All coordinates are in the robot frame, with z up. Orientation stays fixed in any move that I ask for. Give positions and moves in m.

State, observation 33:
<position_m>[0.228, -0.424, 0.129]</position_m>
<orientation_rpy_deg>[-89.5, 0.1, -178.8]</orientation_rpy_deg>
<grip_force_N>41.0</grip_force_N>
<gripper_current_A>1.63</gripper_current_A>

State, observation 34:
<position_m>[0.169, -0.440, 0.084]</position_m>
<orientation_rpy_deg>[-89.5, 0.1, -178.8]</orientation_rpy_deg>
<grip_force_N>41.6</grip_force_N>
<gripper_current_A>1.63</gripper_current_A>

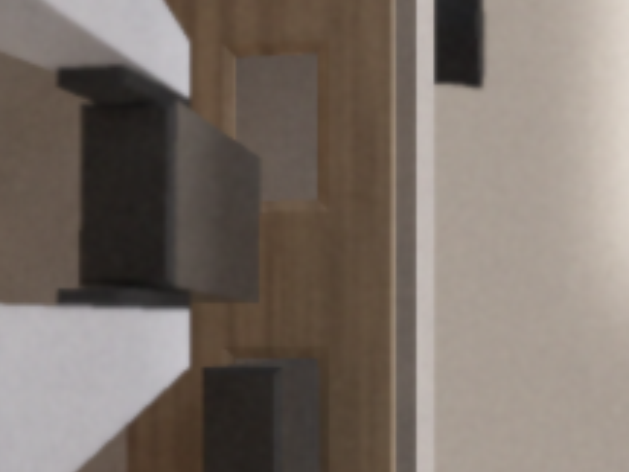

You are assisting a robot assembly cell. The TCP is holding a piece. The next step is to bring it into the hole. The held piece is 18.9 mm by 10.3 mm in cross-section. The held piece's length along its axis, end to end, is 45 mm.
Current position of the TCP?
[0.169, -0.440, 0.084]

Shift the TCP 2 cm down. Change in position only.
[0.000, 0.000, -0.020]

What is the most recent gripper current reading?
1.63 A

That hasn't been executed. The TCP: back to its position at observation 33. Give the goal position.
[0.228, -0.424, 0.129]
